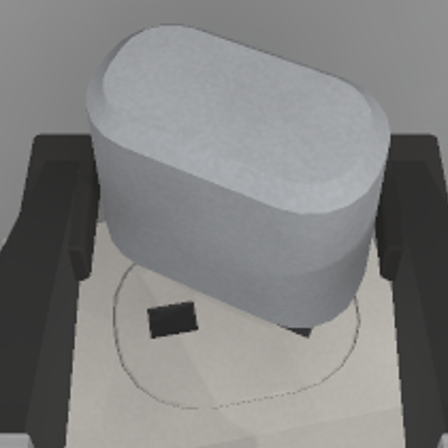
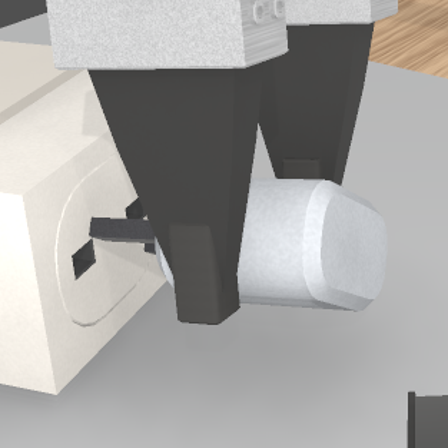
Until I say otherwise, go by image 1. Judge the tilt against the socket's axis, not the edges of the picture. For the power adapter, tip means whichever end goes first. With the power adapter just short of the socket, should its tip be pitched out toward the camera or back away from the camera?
Out toward the camera

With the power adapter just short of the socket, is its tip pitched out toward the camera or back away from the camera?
Back away from the camera

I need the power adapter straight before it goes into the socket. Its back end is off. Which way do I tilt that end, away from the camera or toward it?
Away from the camera.

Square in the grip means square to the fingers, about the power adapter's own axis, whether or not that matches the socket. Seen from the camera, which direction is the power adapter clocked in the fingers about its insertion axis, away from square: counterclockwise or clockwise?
clockwise

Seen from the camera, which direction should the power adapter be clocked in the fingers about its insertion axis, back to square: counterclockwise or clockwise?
counterclockwise

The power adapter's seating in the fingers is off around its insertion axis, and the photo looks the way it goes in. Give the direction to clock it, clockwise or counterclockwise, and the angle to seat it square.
counterclockwise, 25°

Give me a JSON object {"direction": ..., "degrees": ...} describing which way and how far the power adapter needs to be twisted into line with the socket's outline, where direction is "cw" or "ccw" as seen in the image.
{"direction": "ccw", "degrees": 36}

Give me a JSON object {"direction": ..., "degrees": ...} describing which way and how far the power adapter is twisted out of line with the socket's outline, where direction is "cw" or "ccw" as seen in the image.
{"direction": "cw", "degrees": 36}
